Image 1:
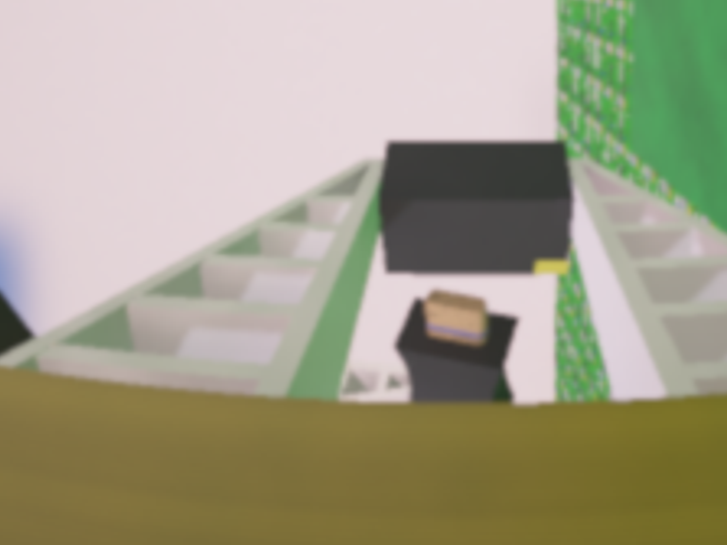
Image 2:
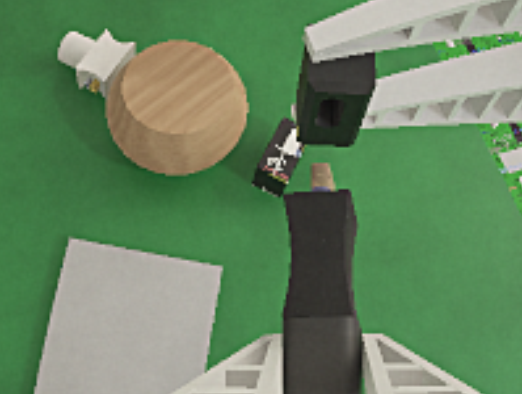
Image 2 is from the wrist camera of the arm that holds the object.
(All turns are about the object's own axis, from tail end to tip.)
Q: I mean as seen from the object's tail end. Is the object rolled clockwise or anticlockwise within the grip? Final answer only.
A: anticlockwise
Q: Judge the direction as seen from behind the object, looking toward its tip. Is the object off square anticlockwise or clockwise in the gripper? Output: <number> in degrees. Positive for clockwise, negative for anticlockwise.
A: -7
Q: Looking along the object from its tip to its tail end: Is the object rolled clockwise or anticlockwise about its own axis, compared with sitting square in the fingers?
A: clockwise
